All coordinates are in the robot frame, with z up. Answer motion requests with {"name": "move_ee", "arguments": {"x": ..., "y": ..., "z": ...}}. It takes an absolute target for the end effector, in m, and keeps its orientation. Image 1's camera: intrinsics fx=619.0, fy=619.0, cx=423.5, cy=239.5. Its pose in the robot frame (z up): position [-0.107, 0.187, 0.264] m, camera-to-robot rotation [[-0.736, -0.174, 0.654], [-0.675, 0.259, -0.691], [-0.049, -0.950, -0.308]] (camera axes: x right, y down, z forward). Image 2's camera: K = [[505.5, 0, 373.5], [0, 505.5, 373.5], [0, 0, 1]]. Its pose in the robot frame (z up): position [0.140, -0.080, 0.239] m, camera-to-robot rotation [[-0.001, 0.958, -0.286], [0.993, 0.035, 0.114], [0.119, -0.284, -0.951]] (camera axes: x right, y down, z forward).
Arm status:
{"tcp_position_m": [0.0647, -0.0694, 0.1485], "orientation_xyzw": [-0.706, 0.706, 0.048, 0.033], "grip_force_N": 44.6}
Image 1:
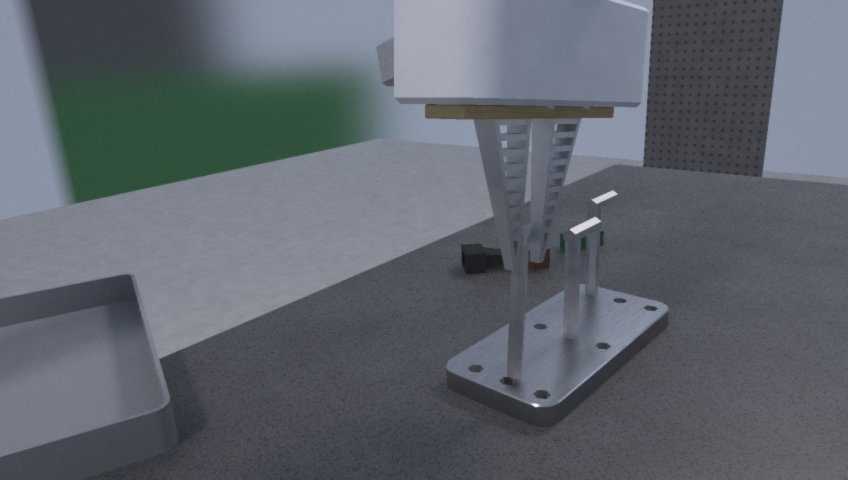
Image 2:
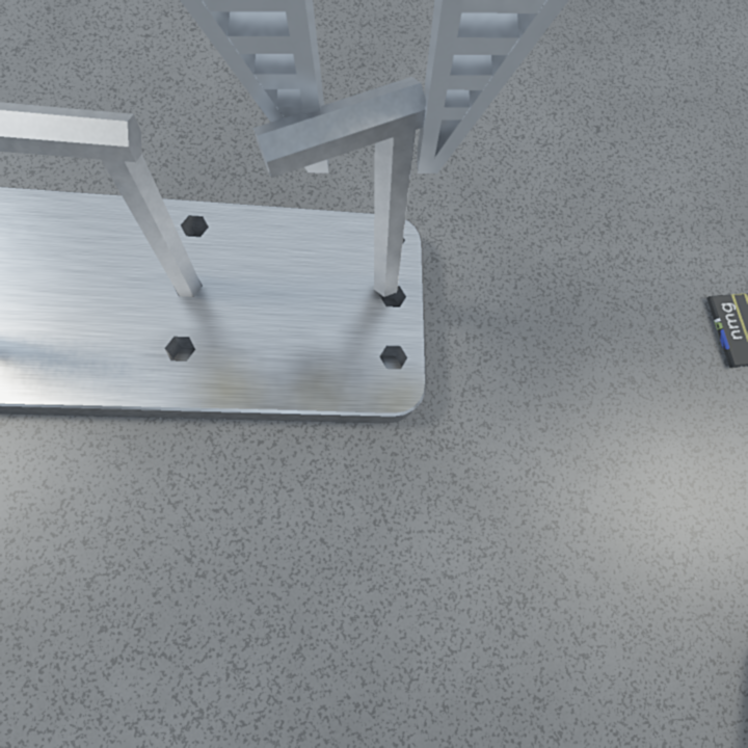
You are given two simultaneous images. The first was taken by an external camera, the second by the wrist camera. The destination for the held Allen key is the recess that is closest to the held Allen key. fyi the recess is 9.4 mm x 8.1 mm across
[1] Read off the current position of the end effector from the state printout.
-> [0.0647, -0.0694, 0.1485]
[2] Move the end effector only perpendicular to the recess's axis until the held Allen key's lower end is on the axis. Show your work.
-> Now at [0.0647, -0.0694, 0.1485]
Move by [0.0027, 0.0026, 0.0000]
x: 0.0647 + 0.0027 = 0.0674
y: -0.0694 + 0.0026 = -0.0668
z: 0.1485 + 0.0000 = 0.1485
So: {"name": "move_ee", "arguments": {"x": 0.0674, "y": -0.0668, "z": 0.1485}}
